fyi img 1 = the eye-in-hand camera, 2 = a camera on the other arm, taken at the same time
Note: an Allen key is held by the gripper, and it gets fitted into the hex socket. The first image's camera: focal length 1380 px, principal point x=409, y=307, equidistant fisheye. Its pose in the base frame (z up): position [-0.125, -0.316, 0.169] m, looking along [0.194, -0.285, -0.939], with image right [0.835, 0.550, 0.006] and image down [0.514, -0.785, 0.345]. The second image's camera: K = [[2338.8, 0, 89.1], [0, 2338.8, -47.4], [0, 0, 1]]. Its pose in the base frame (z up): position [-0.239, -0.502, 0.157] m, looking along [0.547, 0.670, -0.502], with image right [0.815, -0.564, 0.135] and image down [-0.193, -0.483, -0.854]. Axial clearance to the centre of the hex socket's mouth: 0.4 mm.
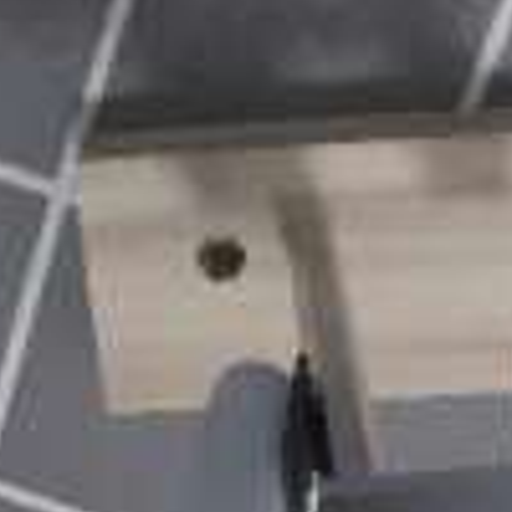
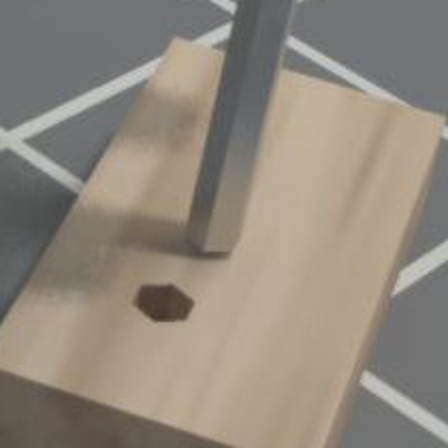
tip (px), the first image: x=315, y=266
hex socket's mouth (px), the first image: x=220, y=258
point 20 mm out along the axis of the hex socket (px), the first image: x=197, y=317
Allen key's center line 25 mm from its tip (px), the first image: x=328, y=344
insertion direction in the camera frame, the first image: [-0.01, -0.34, 0.94]
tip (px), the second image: x=211, y=240
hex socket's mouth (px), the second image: x=163, y=302
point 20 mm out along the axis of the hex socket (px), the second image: x=196, y=135
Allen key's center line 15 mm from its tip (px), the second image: x=241, y=112
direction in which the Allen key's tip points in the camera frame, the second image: [-0.18, 0.90, 0.41]
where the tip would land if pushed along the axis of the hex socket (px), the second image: x=210, y=244
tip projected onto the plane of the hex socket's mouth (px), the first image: x=316, y=265

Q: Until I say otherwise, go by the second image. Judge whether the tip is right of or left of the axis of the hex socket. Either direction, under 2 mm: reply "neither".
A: right

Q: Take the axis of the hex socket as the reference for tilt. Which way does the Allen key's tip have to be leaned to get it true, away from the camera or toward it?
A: Away

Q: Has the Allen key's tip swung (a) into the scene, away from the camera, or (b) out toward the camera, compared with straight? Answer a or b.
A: b

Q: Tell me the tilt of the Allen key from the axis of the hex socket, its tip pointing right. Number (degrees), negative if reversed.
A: -1

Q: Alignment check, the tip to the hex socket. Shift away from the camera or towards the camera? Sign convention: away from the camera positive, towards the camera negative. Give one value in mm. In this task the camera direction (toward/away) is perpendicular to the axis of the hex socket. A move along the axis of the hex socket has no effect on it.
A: -11

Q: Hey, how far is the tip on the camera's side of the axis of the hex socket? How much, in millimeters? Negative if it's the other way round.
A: -11

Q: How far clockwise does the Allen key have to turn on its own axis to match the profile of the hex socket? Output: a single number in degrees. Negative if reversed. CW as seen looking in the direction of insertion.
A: -2
